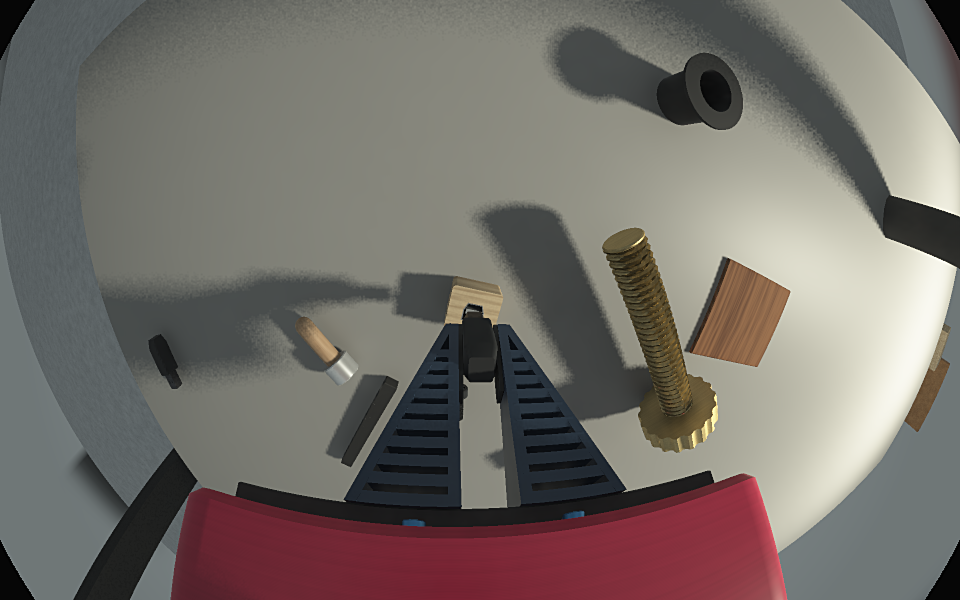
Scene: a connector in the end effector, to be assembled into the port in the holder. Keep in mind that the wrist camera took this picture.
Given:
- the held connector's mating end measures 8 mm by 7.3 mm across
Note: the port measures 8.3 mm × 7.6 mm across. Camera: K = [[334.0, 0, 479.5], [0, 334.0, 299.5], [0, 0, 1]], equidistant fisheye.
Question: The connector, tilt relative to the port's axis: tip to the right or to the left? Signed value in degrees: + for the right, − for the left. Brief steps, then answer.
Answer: Tip at (474, 319)
30 mm back along its center line: (479, 356)
If it were straight, that would be at (477, 356)
The difference has a component of 1.4 px to the right
At about 3.09 px/mm, that's 1.4 / 3.09 = 0.5 mm
Its rear end leans asin(0.5 / 30) = 1° that way, so its tip points to the left
So: -1
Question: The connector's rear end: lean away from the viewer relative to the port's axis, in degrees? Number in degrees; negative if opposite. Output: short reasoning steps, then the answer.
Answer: Tip at (474, 319)
30 mm back along its center line: (479, 356)
If it were straight, that would be at (477, 356)
The difference has a component of 0.4 px away from the viewer
At about 2.66 px/mm, that's 0.4 / 2.66 = 0.2 mm
Its rear end leans asin(0.2 / 30) = 0° that way
So: 0
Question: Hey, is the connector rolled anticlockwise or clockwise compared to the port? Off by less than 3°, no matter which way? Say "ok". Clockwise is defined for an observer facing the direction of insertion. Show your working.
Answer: Across its tip, its midline runs from (464, 319) to (483, 319)
Matched to the port, that would run from (464, 317) to (483, 321)
So it's rolled about 11° anticlockwise
So: Anticlockwise
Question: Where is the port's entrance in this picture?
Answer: (473, 313)
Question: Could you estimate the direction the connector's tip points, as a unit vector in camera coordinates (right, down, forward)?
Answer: [-0.07, -0.35, 0.93]
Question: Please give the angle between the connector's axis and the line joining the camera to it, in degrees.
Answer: 24
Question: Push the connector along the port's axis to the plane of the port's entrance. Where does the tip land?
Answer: (473, 311)
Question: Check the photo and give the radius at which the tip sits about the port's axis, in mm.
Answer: 0.9
